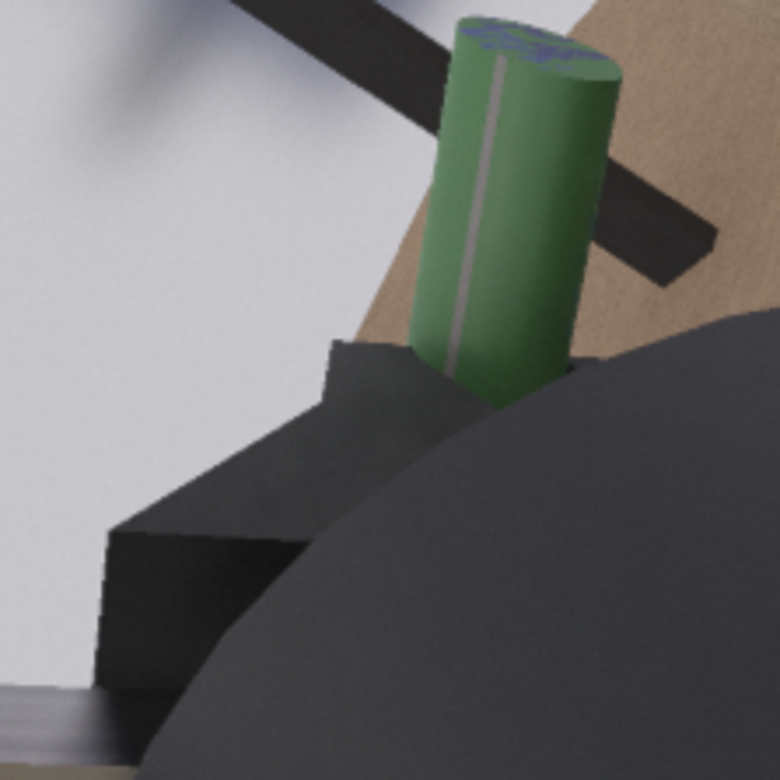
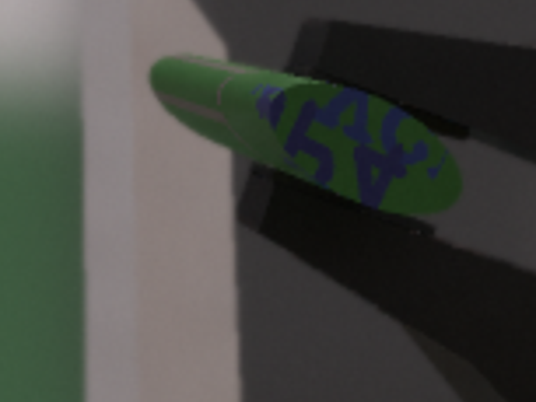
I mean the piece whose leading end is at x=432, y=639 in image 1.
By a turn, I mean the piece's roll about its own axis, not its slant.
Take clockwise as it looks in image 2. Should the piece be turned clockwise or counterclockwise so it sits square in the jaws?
counterclockwise
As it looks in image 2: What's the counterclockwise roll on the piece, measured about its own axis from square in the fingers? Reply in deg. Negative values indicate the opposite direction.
-5.8
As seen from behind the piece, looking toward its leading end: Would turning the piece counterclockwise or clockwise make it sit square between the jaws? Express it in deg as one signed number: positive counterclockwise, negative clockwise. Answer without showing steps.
-5.8
